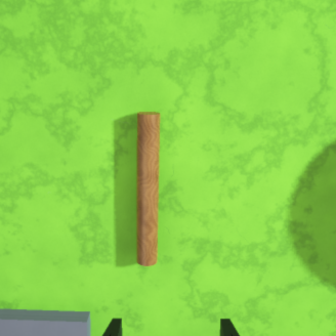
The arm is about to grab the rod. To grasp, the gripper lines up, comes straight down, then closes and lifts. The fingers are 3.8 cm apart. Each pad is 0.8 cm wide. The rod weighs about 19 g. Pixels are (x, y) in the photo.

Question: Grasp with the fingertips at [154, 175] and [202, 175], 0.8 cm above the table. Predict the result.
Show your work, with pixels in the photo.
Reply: Way in: a finger hits the rod at [149, 174].
Answer: A finger hits the rod on the way in.
